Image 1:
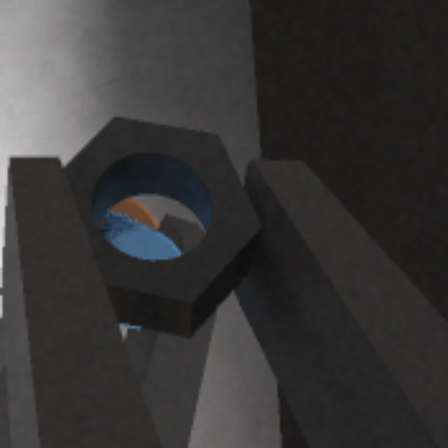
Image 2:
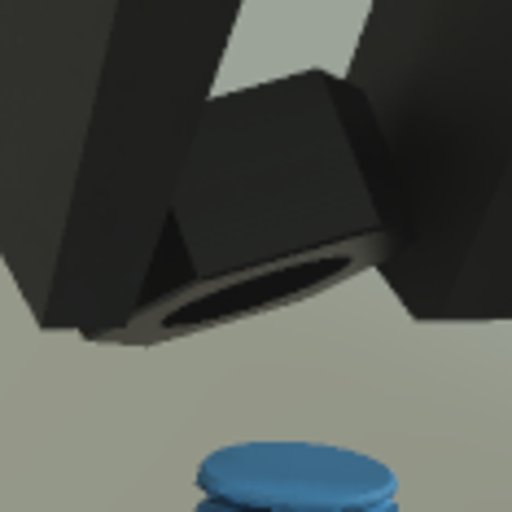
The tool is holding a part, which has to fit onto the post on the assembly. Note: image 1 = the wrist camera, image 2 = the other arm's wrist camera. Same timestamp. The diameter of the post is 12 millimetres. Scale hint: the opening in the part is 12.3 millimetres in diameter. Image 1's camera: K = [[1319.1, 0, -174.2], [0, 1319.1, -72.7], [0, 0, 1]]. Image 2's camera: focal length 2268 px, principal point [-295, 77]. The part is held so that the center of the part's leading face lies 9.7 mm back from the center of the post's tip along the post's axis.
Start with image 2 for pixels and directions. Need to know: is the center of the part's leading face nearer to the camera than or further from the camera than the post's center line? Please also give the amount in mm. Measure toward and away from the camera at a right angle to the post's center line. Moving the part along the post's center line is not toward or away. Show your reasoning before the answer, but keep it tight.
Leading end at [255, 292], post at [297, 468]
Gap along the axis ≈ 9.7 mm
Pushed straight on, it lands at [251, 446]
Its miss has a component of 19.7 px further from the camera
Scale that way ≈ 4.96 px/mm
Offset = 19.7 / 4.96 = 4.0 mm
Final answer: Further, 4.0 mm
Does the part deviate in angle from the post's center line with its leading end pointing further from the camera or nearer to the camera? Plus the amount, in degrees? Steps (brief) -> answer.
If it were straight, the part would be seen about 77° from end-on
It's seen about 98° from end-on
Its rear end leans 98 - 77 = 21° further from the camera, so its leading end points nearer to the camera
Final answer: Nearer, 21°
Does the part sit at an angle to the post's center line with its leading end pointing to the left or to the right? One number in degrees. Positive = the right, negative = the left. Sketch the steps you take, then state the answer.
Leading end at [255, 292]
10 mm back along its center line: [199, 142]
If it were straight, that would be at [260, 131]
The difference has a component of 62.1 px to the left
At about 16.67 px/mm, that's 62.1 / 16.67 = 3.7 mm
Its rear end leans asin(3.7 / 10) = 22° that way, so its leading end points to the right
Final answer: 22
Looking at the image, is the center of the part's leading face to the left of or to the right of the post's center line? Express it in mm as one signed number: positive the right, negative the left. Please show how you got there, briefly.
Leading end at [255, 292], post at [297, 468]
Gap along the axis ≈ 9.7 mm
Pushed straight on, it lands at [251, 446]
Its miss has a component of 46.2 px to the left
Scale that way ≈ 16.98 px/mm
Offset = 46.2 / 16.98 = 2.7 mm
Final answer: -2.7
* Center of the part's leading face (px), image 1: [151, 245]
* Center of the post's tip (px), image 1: [139, 278]
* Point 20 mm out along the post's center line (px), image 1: [174, 303]
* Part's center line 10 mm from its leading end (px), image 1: [151, 205]
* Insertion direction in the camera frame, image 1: [0.06, 0.14, 0.99]
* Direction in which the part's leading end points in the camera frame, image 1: [0.19, 0.60, 0.78]
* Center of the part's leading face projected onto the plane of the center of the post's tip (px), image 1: [136, 236]
